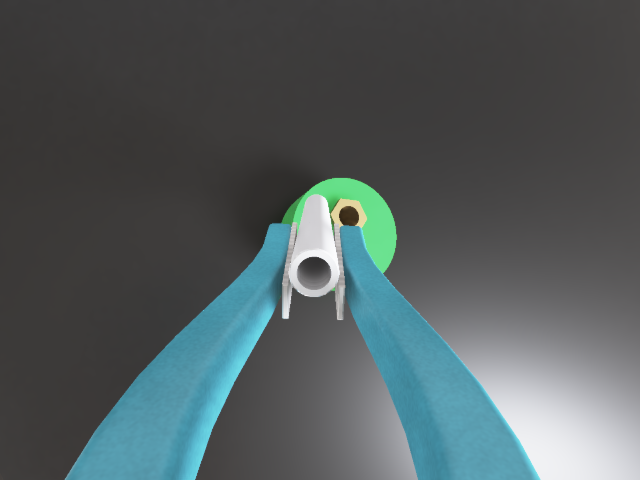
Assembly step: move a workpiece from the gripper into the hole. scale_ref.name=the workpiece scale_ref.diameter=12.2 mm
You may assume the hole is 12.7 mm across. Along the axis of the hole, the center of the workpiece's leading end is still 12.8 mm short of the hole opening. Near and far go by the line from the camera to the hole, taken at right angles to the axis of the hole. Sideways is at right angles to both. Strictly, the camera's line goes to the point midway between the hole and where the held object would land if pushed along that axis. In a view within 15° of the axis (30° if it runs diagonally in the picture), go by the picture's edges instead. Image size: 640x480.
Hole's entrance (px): (349, 216)
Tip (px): (316, 205)
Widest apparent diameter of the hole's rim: 22 px
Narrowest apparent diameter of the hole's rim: 20 px
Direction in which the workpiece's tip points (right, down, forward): [0.00, -0.21, 0.98]
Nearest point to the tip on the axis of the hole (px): (358, 212)
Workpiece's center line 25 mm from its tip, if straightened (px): (333, 194)
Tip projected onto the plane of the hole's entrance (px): (308, 210)

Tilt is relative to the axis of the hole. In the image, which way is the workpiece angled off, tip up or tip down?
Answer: Tip up

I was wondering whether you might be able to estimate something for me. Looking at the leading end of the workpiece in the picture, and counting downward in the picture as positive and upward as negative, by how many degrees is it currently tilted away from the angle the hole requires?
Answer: -8°

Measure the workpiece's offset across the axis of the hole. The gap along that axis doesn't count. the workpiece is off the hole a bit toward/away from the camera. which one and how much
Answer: toward, 20.3 mm

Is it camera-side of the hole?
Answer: Yes.

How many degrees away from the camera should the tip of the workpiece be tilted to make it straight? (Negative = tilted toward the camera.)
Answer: -27°

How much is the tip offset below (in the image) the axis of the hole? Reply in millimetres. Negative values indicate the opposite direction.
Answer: -14.0

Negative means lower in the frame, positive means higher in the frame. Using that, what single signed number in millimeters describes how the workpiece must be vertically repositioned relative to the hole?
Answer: -14.0 mm
